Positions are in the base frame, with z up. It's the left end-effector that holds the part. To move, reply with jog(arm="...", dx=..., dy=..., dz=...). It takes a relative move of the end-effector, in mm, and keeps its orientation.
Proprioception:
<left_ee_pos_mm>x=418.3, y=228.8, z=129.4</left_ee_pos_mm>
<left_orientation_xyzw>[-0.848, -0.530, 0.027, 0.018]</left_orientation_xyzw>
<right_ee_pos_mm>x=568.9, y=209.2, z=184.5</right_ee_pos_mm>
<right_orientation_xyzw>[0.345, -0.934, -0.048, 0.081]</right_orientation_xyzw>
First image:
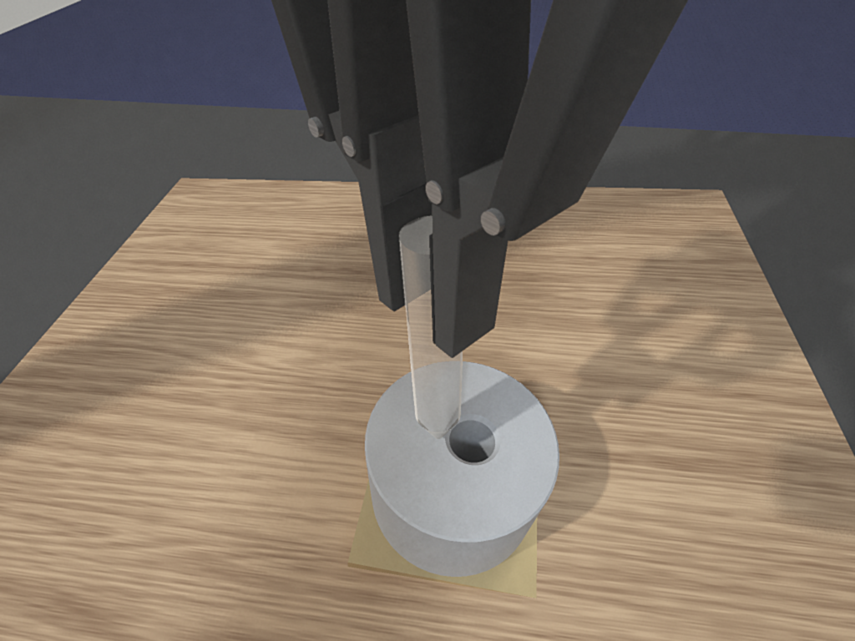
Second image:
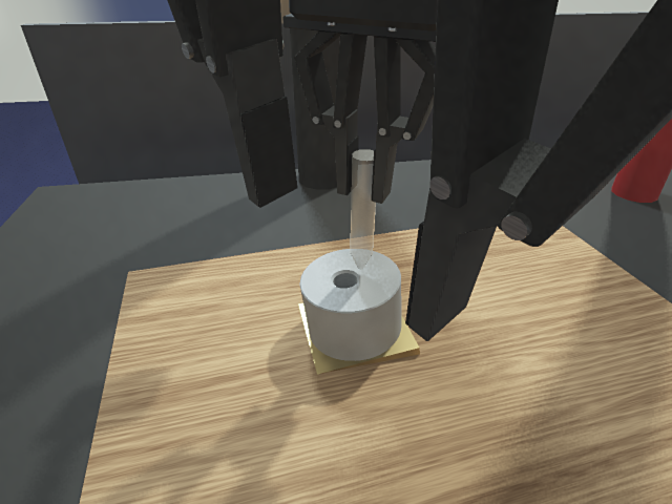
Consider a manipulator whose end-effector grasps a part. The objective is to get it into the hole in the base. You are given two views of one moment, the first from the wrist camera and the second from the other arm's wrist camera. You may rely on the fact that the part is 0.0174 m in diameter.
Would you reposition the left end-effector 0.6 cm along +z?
jog(arm="left", dx=0.0, dy=0.0, dz=6.0)
